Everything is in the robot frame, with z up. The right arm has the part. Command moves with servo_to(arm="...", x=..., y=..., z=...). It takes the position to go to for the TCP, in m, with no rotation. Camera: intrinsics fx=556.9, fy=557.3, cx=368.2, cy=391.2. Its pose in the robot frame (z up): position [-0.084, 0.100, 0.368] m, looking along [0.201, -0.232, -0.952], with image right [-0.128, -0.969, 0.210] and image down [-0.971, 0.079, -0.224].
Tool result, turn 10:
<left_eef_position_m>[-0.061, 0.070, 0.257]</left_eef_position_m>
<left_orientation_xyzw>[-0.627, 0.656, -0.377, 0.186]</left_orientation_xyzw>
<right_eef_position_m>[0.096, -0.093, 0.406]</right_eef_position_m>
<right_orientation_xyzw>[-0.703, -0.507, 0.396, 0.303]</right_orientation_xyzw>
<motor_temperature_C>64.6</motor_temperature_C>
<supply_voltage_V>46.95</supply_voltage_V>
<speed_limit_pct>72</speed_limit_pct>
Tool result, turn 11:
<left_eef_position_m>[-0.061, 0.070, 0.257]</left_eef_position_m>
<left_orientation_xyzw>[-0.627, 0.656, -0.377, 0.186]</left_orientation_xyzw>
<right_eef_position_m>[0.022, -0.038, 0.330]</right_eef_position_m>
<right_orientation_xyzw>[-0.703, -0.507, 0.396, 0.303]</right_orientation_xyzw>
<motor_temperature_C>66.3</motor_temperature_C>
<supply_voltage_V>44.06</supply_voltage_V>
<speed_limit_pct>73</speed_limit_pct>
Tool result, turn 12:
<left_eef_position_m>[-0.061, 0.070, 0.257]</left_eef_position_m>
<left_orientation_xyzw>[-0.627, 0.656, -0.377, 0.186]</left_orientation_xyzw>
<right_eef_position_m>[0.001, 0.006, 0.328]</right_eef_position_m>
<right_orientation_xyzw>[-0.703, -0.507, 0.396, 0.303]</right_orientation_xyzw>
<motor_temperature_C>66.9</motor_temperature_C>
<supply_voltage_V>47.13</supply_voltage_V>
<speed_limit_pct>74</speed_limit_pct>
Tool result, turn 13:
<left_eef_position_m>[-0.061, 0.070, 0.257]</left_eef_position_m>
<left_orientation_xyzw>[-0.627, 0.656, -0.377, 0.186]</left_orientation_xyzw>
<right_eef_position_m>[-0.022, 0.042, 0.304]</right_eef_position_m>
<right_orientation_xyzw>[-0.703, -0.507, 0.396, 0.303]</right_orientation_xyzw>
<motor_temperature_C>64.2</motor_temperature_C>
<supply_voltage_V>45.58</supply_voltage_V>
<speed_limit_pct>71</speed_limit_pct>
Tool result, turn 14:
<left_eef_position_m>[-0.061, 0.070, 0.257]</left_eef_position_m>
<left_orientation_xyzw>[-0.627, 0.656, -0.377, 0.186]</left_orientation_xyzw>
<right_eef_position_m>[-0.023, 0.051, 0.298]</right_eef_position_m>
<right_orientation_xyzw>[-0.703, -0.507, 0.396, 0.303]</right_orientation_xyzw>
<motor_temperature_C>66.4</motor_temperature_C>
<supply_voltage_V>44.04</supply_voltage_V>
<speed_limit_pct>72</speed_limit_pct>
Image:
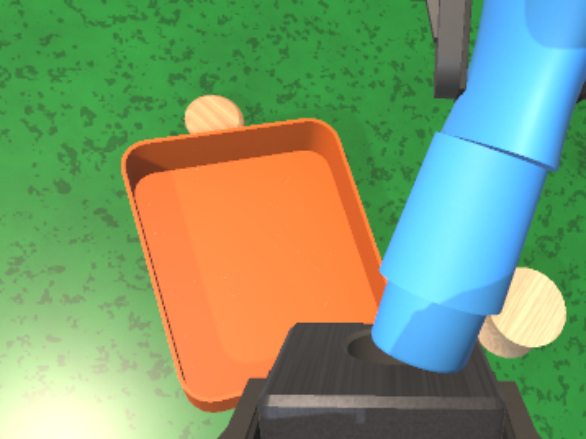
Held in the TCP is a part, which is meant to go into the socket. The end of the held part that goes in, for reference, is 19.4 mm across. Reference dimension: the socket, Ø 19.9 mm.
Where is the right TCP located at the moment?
[-0.023, 0.051, 0.298]

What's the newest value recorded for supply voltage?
44.04 V

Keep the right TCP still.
servo_to(arm="right", x=-0.023, y=0.051, z=0.298)
